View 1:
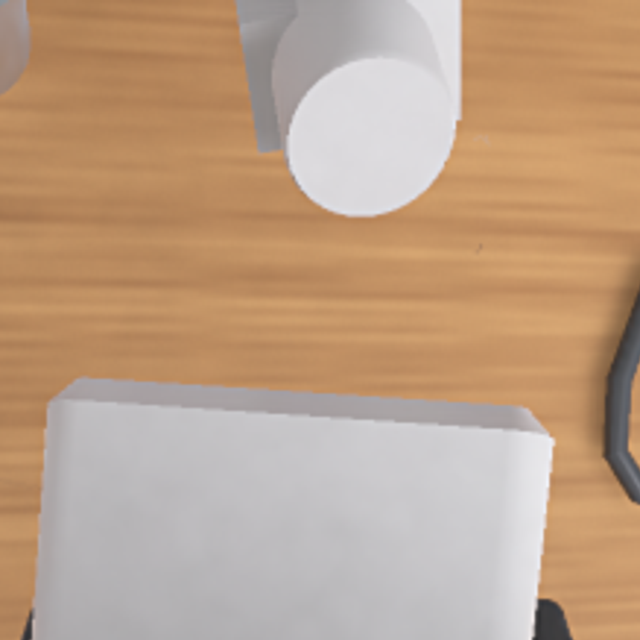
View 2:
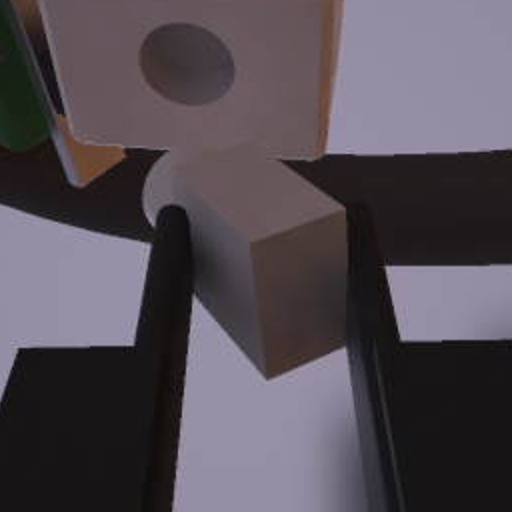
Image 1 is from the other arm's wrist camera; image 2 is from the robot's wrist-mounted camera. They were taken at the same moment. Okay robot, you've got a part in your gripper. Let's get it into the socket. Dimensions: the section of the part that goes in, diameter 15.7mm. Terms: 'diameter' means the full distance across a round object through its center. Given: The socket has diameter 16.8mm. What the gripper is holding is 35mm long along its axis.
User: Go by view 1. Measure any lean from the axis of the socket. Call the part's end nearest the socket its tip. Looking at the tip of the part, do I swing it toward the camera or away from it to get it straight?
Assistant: Away
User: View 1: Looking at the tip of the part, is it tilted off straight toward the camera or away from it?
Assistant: Toward
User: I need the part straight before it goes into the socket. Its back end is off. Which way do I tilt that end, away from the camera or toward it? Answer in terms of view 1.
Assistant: Toward the camera.
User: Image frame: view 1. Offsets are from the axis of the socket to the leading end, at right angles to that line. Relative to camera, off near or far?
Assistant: Far
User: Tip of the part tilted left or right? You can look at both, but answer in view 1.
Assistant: Right
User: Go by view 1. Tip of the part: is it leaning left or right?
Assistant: Right.
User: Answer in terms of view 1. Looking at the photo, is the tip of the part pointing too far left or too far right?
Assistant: It's pointing too far right.
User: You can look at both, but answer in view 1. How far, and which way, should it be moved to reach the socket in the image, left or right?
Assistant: 4.0 mm left
